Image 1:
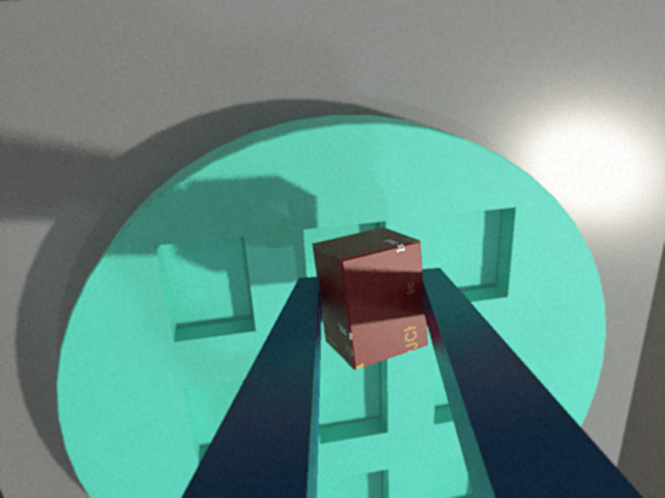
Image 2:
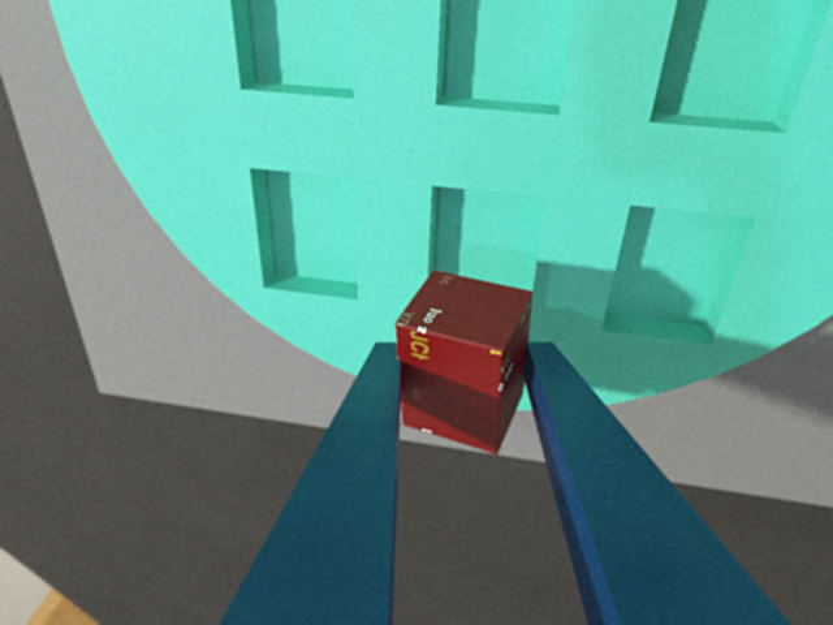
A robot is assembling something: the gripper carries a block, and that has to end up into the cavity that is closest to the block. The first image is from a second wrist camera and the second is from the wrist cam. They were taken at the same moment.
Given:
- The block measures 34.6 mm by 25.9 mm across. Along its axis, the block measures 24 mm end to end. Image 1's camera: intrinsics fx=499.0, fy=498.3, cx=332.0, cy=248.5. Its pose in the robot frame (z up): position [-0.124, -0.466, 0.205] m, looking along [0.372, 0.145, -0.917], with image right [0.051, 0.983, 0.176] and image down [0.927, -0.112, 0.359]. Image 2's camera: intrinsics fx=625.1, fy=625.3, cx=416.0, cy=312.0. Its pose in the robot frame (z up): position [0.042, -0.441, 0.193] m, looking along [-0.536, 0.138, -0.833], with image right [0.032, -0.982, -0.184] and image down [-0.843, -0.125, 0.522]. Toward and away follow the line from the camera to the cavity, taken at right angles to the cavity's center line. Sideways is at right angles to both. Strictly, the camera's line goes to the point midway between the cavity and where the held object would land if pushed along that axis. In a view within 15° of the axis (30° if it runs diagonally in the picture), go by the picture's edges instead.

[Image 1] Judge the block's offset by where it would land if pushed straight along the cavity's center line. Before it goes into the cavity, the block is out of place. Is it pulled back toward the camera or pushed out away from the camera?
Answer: Pulled back
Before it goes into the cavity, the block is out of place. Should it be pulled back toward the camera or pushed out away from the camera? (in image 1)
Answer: Pushed out
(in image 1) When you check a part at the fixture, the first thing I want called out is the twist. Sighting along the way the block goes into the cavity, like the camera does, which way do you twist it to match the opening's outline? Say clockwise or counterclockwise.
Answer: clockwise
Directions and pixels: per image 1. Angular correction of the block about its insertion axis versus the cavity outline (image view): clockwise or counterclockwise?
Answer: clockwise
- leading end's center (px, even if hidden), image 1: (353, 283)
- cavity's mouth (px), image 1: (347, 273)
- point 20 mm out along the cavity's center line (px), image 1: (358, 296)
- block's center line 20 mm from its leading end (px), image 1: (381, 302)
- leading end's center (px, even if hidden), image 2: (480, 332)
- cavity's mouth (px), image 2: (482, 256)
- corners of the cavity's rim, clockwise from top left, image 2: (431, 185), (547, 196), (528, 321), (425, 308)
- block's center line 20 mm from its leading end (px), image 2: (453, 382)
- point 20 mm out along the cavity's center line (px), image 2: (474, 290)
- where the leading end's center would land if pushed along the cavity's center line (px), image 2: (489, 283)
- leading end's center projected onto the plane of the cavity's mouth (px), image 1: (338, 254)
